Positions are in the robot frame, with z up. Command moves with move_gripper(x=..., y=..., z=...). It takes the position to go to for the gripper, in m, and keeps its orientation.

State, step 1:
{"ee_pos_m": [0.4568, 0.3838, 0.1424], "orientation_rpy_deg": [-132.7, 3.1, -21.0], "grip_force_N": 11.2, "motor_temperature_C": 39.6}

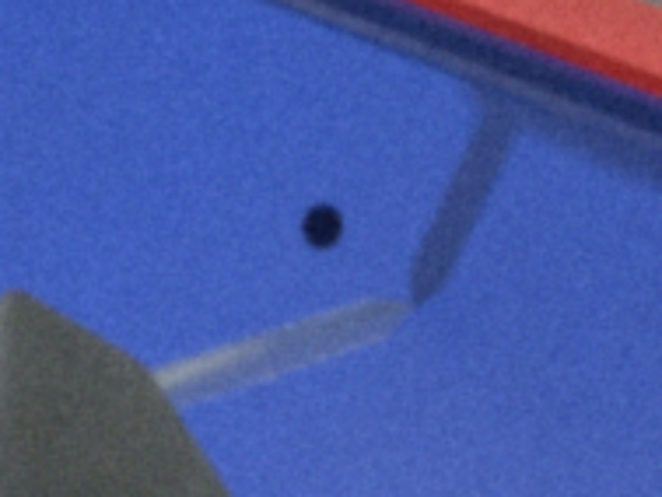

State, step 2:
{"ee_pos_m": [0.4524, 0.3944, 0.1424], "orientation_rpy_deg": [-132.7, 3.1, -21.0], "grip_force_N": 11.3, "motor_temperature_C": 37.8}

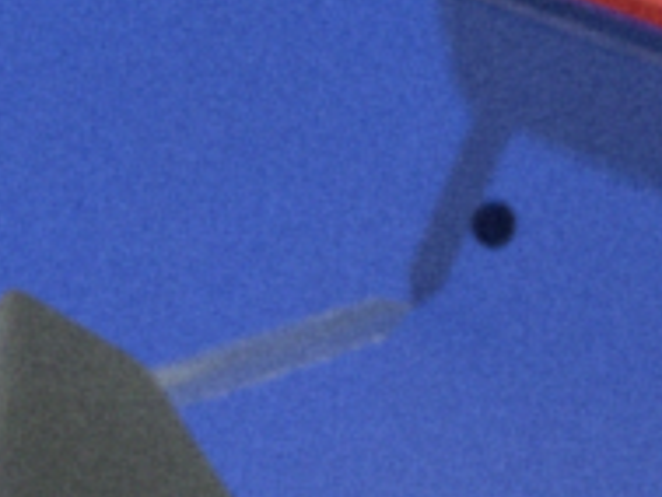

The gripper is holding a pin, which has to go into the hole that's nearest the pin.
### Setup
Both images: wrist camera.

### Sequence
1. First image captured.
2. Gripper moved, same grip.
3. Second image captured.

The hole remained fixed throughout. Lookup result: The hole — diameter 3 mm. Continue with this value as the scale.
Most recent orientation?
[-132.7, 3.1, -21.0]

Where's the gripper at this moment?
[0.4524, 0.3944, 0.1424]
